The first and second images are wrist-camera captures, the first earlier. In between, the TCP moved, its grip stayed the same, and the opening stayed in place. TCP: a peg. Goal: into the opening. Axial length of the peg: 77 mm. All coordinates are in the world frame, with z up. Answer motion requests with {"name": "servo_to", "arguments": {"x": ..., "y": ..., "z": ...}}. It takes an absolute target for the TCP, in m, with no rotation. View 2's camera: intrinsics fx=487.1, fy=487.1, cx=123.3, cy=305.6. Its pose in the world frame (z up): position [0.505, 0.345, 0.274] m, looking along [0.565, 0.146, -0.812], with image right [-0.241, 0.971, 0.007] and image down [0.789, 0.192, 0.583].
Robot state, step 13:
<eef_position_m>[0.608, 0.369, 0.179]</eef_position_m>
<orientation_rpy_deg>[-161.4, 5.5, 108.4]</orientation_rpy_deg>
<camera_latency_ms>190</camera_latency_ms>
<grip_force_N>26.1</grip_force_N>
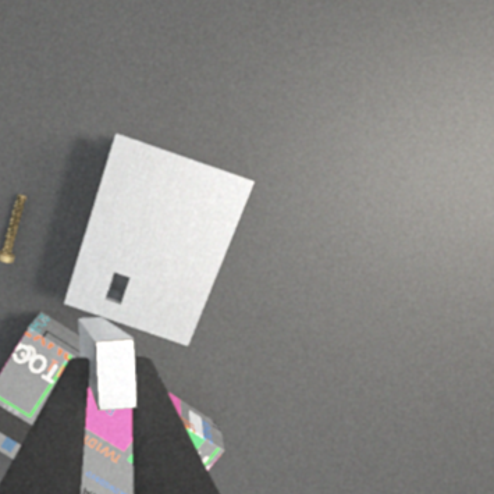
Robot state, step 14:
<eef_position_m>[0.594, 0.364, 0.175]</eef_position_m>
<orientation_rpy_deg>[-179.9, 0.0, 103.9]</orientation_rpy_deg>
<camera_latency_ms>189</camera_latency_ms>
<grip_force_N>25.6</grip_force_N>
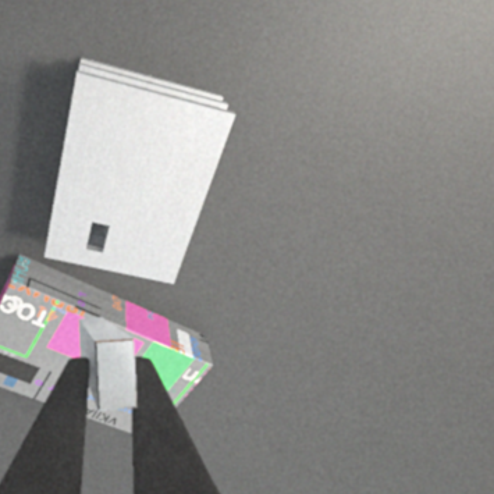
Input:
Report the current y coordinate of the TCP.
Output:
0.364 m
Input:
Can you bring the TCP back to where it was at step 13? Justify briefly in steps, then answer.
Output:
Now at [0.594, 0.364, 0.175]
Move by [0.014, 0.005, 0.004]
x: 0.594 + 0.014 = 0.608
y: 0.364 + 0.005 = 0.369
z: 0.175 + 0.004 = 0.179
Answer: {"name": "servo_to", "arguments": {"x": 0.608, "y": 0.369, "z": 0.179}}
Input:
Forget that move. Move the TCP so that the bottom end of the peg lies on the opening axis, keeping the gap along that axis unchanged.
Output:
{"name": "servo_to", "arguments": {"x": 0.597, "y": 0.364, "z": 0.175}}
